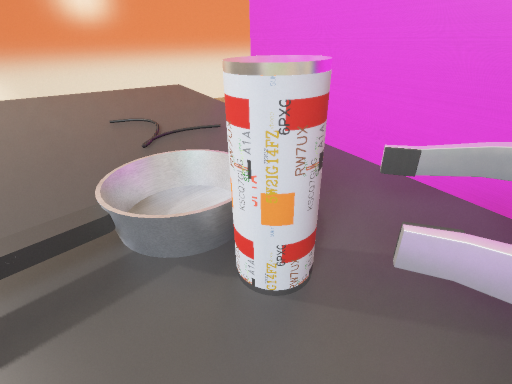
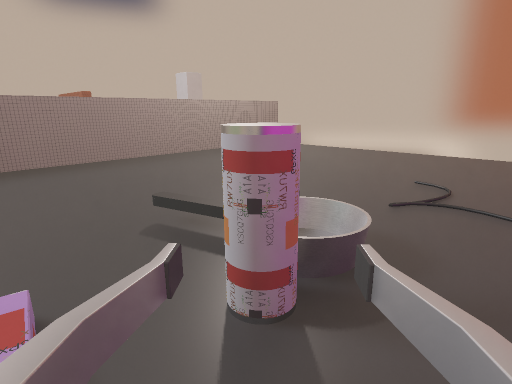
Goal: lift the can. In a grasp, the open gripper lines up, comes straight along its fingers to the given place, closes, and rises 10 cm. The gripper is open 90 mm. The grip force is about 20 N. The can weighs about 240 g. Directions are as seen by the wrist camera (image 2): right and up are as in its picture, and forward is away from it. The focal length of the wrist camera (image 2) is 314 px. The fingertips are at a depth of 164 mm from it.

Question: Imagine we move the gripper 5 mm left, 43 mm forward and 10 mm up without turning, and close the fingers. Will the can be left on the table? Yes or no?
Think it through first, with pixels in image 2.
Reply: Open fingertips: [190, 229] and [326, 230]
Their height above the table: 66 mm
Way in: clear.
The fingers overlap it by 8 mm from their tips.
They meet a corner or a slope.
That's too steep for friction to hold.
Answer: Yes
